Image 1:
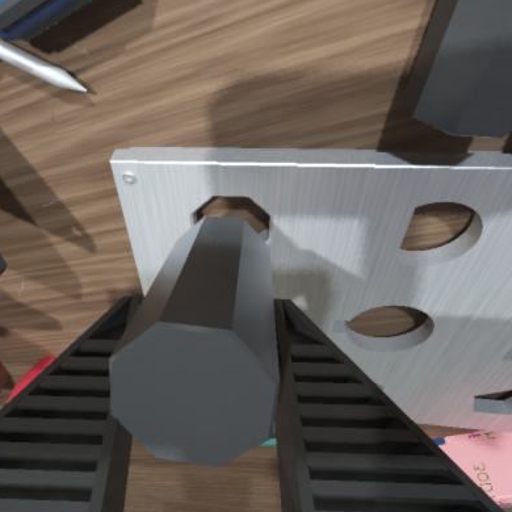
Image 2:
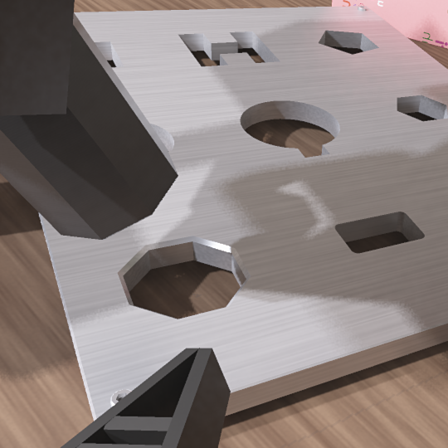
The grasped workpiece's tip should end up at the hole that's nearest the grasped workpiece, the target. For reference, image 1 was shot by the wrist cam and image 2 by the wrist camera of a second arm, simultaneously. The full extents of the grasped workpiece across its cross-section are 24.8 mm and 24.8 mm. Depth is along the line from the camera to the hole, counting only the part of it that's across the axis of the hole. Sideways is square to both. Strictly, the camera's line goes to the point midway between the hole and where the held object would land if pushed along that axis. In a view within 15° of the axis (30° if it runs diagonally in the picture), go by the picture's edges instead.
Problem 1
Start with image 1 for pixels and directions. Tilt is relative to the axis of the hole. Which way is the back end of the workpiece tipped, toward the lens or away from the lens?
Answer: Toward the lens
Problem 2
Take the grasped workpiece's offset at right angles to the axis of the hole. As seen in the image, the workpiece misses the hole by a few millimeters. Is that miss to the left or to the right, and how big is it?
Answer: To the left, 1.7 mm
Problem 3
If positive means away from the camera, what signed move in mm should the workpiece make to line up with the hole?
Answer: +12.1 mm
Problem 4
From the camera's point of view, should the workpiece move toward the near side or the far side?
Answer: Toward the far side.
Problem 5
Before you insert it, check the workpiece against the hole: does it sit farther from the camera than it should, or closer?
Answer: Closer
